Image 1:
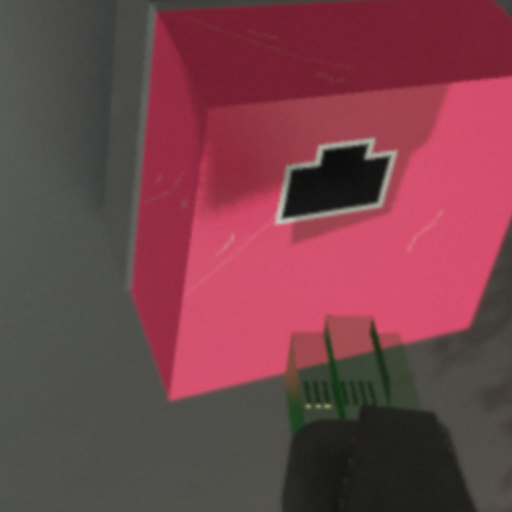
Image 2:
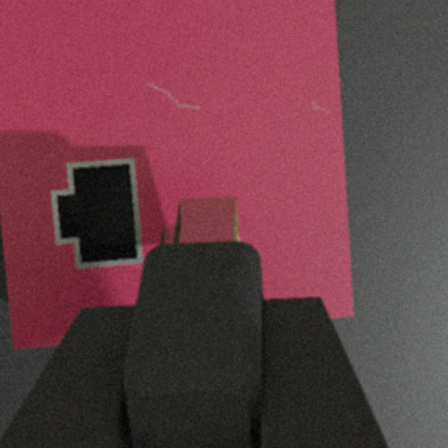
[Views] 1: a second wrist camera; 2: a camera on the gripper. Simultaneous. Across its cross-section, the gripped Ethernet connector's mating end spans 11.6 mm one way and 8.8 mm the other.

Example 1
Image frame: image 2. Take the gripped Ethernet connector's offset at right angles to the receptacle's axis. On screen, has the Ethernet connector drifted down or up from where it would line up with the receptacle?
Down

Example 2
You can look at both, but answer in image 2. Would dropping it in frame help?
No

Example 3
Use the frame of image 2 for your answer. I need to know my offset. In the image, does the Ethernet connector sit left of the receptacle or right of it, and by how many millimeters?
Right of it, 12.1 mm

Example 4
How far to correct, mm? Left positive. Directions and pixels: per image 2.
12.1 mm

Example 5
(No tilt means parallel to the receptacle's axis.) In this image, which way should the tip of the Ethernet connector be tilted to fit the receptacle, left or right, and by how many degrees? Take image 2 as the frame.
Left, 7 degrees

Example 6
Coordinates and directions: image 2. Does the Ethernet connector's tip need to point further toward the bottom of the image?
Yes
